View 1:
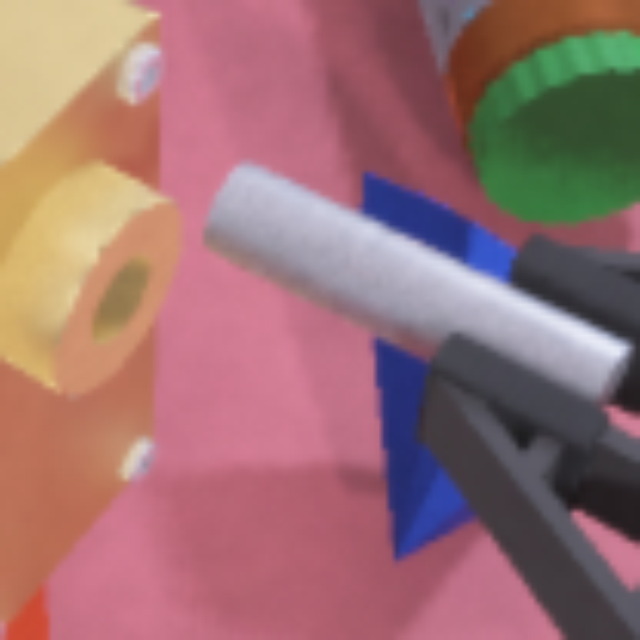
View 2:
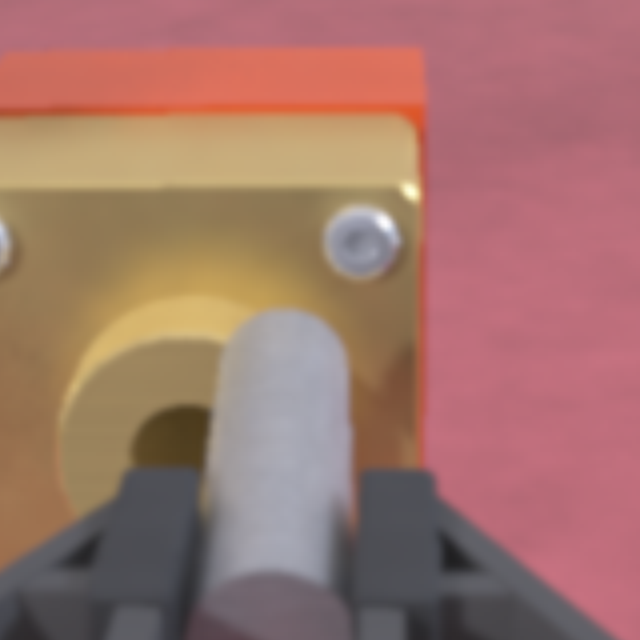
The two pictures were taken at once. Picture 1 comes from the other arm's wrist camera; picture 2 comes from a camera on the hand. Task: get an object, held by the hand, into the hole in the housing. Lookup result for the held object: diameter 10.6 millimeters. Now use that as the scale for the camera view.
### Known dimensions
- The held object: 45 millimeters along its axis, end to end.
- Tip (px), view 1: [229, 206]
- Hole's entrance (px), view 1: [121, 299]
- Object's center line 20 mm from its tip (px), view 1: [391, 286]
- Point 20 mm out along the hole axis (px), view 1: [270, 382]
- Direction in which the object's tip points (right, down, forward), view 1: [-0.82, -0.45, 0.34]
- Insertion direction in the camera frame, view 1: [-0.81, -0.47, 0.36]
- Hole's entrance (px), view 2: [191, 461]
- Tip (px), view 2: [283, 368]
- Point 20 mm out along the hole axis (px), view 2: [168, 568]
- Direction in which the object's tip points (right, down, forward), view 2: [-0.07, -0.37, 0.93]
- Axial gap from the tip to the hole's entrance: 0.0079 m
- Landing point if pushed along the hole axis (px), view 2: [288, 333]
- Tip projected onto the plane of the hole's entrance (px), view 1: [169, 175]
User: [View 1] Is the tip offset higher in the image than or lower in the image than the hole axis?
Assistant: Higher
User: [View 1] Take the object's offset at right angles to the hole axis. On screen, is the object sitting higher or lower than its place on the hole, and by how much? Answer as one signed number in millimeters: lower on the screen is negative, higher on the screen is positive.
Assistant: +14.6 mm
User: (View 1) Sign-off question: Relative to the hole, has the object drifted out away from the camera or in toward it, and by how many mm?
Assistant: In toward the camera, 4.9 mm
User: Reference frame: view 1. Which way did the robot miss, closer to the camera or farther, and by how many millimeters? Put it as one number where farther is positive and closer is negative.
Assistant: -4.9 mm
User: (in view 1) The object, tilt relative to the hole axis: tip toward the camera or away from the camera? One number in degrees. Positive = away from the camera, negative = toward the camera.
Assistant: -1.0
